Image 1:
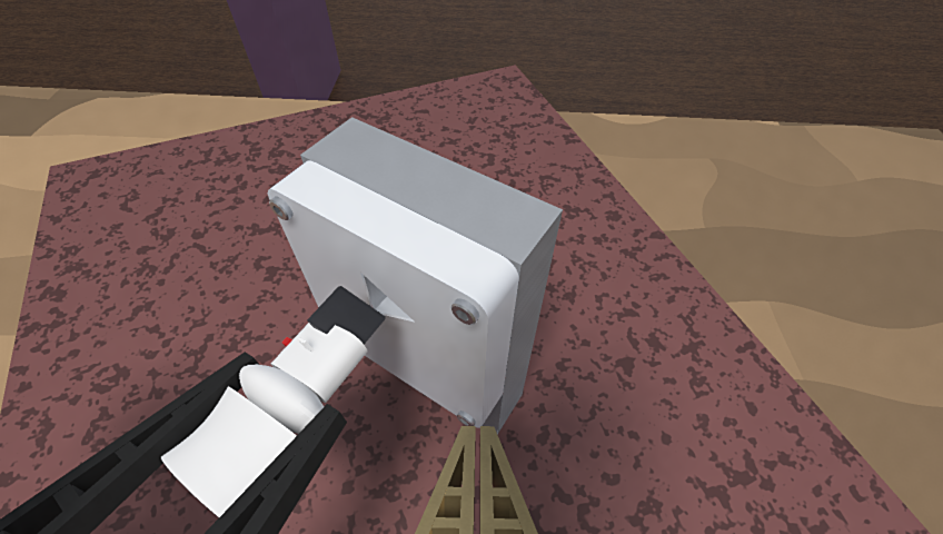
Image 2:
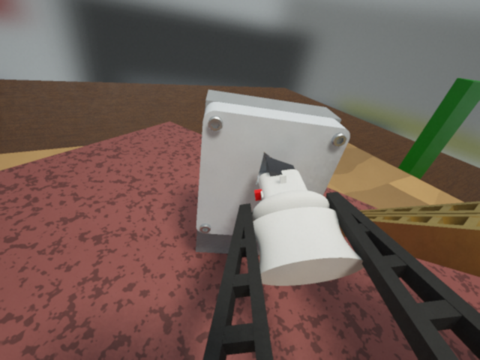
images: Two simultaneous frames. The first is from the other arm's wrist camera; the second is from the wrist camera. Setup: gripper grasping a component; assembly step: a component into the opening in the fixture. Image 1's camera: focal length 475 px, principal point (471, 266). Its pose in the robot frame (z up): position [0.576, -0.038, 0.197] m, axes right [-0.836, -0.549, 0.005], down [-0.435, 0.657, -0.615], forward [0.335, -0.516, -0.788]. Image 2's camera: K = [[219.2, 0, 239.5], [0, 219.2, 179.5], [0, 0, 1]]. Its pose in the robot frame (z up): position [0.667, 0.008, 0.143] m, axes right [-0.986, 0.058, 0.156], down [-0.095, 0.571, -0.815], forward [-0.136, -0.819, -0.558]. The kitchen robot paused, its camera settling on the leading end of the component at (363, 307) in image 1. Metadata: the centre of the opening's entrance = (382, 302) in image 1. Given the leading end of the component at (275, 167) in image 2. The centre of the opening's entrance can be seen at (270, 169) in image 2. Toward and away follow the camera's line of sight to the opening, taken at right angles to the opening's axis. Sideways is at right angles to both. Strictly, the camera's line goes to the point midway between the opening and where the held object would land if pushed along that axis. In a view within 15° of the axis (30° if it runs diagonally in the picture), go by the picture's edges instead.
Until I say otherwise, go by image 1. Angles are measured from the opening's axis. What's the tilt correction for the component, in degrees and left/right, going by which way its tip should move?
2° right

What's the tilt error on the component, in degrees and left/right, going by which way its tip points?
2° left

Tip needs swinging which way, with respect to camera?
Away from the camera.

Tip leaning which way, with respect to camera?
Toward the camera.

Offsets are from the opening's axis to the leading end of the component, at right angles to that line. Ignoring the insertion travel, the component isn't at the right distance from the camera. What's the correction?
Move it farther from the camera.

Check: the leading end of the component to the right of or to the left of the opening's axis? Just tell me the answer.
left

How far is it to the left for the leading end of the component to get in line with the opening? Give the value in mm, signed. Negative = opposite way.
-2.8

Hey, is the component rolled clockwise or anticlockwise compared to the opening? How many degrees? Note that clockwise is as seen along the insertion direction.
anticlockwise, 16°

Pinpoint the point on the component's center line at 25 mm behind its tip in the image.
(295, 385)

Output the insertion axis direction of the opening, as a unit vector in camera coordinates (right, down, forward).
[0.55, -0.66, 0.52]

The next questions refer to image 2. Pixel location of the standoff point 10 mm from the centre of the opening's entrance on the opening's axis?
(273, 181)

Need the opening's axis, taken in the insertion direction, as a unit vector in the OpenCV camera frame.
[-0.06, -0.57, 0.82]

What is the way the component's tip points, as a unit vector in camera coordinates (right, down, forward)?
[-0.07, -0.62, 0.78]

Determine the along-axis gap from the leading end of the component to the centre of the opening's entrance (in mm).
6.2 mm

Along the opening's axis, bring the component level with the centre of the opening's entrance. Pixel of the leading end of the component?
(272, 160)

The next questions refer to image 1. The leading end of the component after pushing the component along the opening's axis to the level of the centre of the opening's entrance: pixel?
(379, 291)
